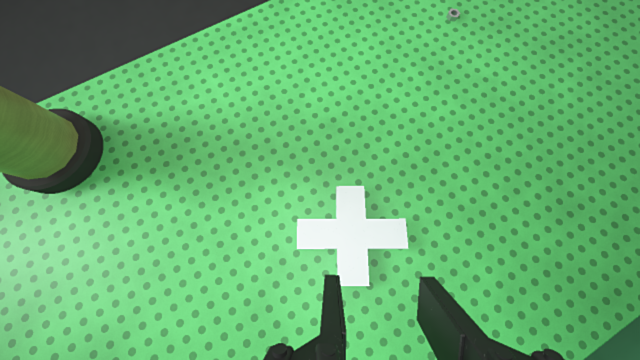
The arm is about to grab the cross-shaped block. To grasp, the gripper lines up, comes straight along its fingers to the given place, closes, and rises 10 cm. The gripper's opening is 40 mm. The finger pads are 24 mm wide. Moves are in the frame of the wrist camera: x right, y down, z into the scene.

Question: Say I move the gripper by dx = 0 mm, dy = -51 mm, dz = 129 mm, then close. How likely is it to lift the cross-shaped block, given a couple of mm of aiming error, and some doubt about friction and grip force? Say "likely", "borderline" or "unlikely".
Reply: likely

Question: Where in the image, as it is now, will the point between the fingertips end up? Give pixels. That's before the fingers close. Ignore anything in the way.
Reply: [350, 188]

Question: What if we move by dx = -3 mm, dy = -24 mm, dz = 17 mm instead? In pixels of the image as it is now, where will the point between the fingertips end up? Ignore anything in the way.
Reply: [367, 242]

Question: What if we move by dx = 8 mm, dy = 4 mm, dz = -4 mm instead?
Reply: [395, 309]
